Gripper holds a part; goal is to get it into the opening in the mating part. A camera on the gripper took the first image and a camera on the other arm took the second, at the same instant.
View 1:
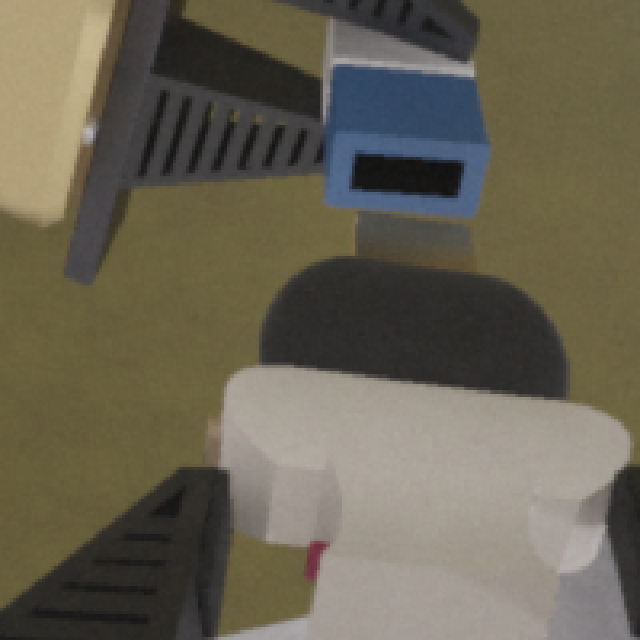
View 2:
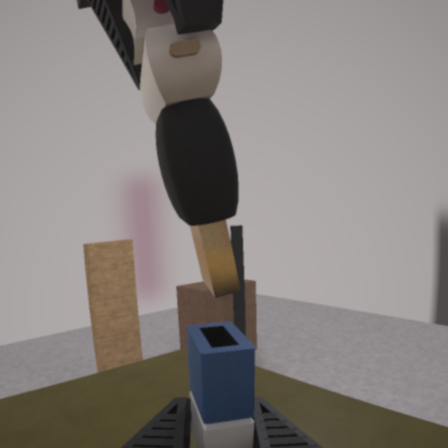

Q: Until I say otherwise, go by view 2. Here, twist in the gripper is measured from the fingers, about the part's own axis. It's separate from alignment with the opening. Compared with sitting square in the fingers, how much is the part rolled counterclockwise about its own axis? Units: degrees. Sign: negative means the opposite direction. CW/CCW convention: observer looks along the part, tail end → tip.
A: -9
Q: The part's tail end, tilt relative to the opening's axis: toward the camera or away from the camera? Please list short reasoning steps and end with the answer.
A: If it were straight, the part would be seen about 78° from end-on
It's seen about 72° from end-on
Its tail end leans 78 - 72 = 6° toward the camera, so its tip points away from the camera
Final answer: Toward
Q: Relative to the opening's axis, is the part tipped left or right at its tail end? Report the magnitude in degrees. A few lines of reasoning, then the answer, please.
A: Tip at [220, 285]
50 mm back along its center line: [175, 89]
If it were straight, that would be at [214, 90]
The difference has a component of 37.5 px left
At about 4.16 px/mm, that's 37.5 / 4.16 = 9.0 mm
Its tail end leans asin(9.0 / 50) = 10° that way, so its tip points right
Final answer: Left, 10°
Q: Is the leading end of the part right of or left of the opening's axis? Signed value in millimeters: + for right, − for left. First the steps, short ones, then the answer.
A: Tip at [220, 285], opening at [217, 335]
Gap along the axis ≈ 13.4 mm
Pushed straight in, it lands at [221, 336]
Its miss has a component of 3.7 px right
Scale that way ≈ 3.79 px/mm
Offset = 3.7 / 3.79 = 1.0 mm
Final answer: 1.0
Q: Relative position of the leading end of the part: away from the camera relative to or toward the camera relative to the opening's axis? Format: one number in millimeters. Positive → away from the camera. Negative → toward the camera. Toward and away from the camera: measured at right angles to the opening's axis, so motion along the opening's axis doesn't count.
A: -0.2
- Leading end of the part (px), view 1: [409, 237]
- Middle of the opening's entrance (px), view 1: [407, 175]
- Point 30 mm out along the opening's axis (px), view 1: [422, 312]
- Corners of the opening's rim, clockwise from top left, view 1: [354, 151], [465, 161], [457, 198], [348, 190]
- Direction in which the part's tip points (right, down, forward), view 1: [0.02, -0.39, 0.92]
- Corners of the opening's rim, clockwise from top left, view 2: [199, 327], [223, 325], [239, 345], [211, 348]
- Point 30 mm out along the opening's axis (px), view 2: [214, 220]
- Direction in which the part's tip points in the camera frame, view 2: [0.22, 0.91, 0.36]
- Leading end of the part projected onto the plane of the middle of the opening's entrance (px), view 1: [403, 180]
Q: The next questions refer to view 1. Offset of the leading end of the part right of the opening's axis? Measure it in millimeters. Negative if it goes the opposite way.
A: -0.7
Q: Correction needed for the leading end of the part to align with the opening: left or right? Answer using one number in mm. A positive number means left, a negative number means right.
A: -0.7
